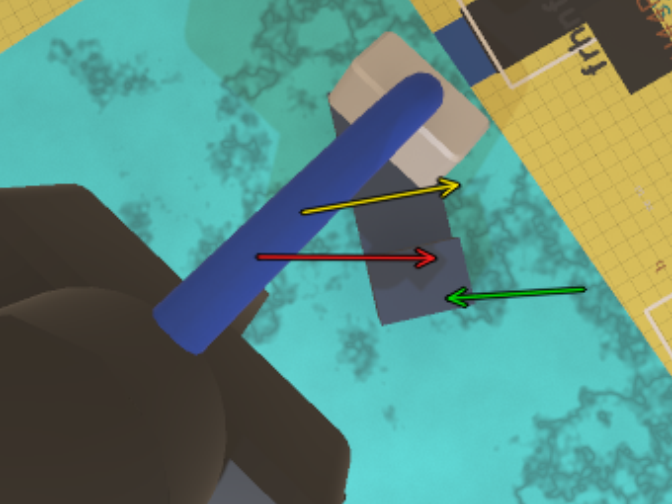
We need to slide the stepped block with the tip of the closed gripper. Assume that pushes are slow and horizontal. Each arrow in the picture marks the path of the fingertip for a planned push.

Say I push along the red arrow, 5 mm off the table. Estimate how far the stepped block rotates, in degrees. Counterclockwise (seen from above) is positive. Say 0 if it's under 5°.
34
